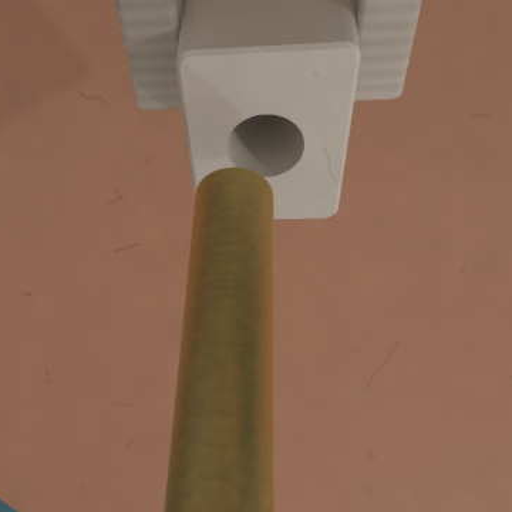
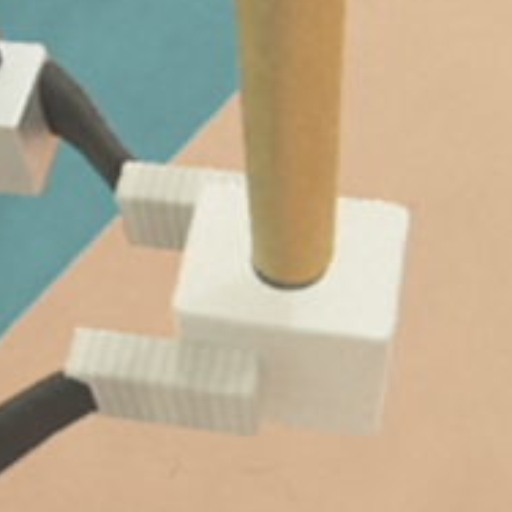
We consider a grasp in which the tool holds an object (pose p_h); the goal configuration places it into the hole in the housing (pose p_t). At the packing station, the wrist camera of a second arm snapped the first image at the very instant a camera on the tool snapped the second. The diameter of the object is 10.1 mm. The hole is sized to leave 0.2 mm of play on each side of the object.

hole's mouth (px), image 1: (265, 147)
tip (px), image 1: (234, 197)
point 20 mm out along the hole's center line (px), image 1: (265, 263)
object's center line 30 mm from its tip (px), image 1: (224, 410)
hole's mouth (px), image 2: (289, 257)
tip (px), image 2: (292, 248)
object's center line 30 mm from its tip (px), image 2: (290, 74)
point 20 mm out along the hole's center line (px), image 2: (289, 159)
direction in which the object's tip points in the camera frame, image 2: [0.07, 0.53, 0.84]
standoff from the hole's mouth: 8 mm
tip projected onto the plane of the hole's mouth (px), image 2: (293, 284)
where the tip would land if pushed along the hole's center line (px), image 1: (236, 154)
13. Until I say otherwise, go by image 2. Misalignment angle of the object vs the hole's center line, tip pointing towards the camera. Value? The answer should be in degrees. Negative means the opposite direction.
0
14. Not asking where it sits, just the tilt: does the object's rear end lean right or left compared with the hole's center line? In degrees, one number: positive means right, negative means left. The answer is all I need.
0
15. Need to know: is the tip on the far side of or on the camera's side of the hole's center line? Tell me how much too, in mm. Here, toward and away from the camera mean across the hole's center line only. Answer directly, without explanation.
camera's side, 4 mm
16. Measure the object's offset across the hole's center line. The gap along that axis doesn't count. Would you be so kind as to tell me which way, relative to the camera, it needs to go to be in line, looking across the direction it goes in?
Away from the camera
